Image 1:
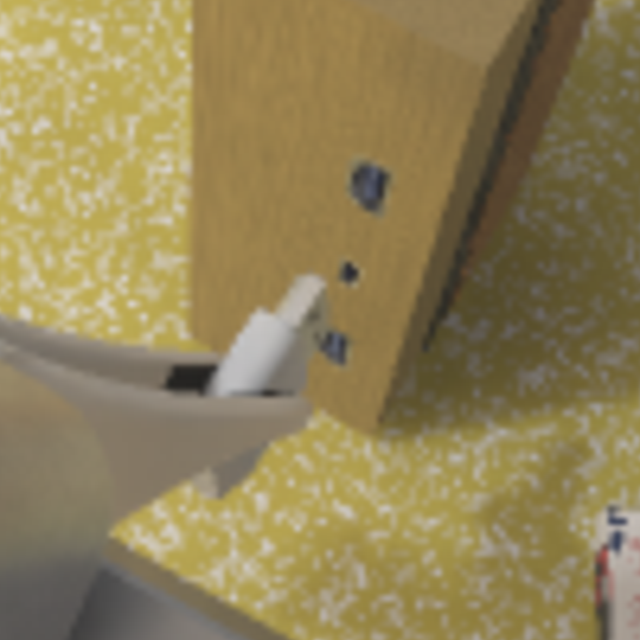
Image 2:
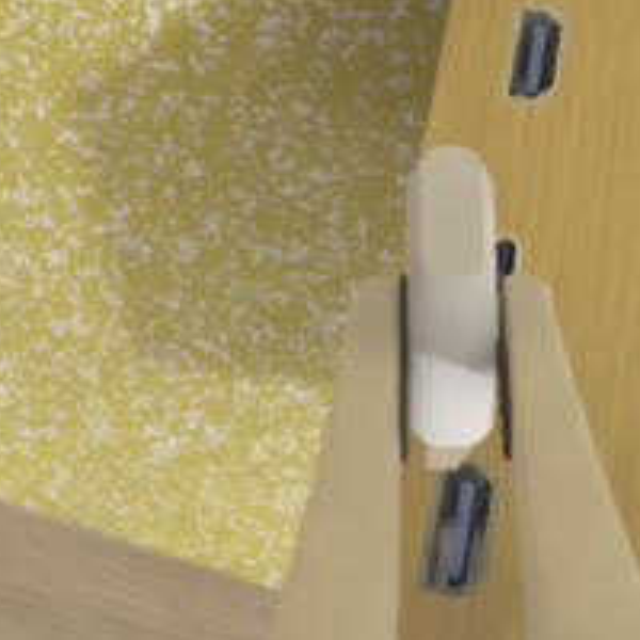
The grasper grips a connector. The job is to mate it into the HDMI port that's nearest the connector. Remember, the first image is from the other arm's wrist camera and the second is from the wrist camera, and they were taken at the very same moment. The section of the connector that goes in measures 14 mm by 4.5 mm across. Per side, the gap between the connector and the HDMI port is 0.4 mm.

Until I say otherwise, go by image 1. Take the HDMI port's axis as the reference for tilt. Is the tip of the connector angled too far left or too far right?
Too far right
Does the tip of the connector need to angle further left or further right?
Further left
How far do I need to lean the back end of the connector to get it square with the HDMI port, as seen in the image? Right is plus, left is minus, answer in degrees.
2°
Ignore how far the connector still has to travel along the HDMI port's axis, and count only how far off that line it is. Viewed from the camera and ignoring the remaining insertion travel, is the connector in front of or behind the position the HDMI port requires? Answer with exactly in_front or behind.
behind
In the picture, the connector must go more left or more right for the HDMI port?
More left
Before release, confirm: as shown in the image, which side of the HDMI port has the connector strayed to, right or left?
Right
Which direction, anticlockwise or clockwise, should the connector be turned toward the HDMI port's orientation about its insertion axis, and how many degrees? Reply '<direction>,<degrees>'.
clockwise,9
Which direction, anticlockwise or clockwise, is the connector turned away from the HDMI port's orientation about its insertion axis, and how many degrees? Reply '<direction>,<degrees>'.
anticlockwise,9
